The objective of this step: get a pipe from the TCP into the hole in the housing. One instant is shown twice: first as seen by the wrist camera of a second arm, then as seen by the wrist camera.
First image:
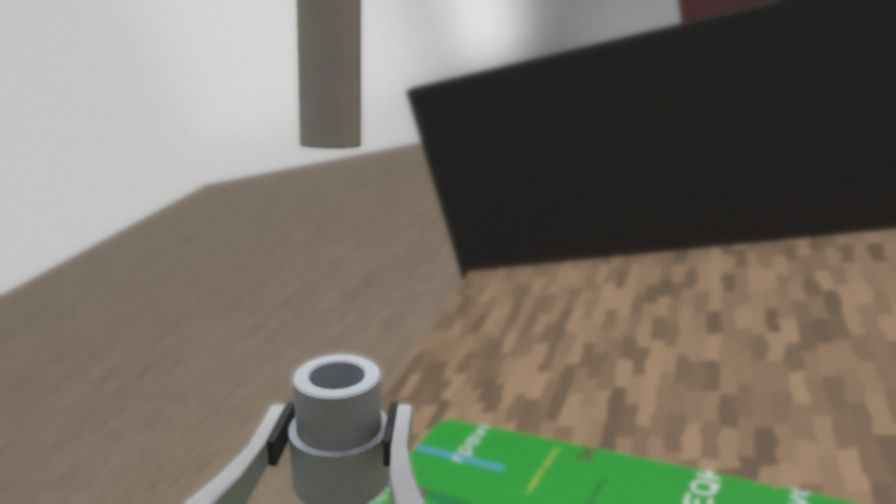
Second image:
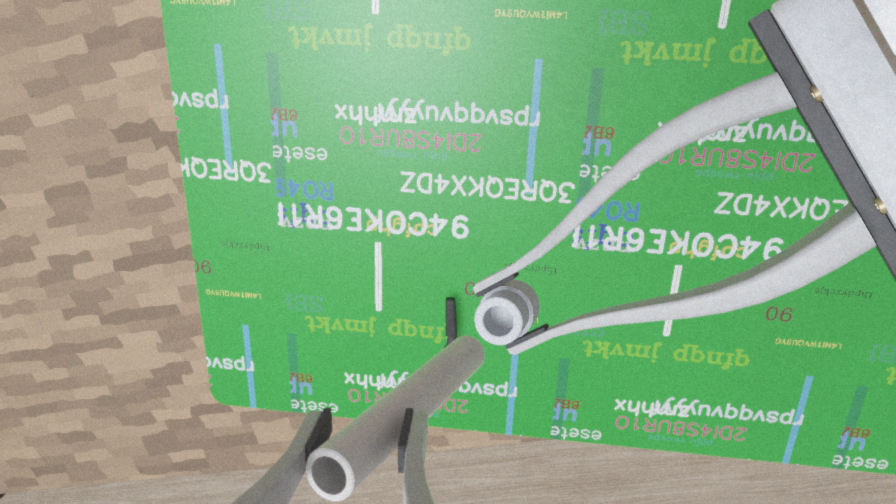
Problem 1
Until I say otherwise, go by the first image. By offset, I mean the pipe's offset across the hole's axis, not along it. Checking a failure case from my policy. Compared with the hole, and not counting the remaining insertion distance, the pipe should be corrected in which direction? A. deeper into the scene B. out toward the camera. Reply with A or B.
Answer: A
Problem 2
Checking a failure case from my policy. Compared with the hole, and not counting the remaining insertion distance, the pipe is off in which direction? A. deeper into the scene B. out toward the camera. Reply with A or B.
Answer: B
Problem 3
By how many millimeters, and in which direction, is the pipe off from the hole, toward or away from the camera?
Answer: 3.9 mm toward the camera
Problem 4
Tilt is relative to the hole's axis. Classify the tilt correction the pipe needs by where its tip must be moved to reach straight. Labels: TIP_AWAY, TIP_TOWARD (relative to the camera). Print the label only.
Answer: TIP_AWAY
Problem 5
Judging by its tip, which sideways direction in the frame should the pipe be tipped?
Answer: Right
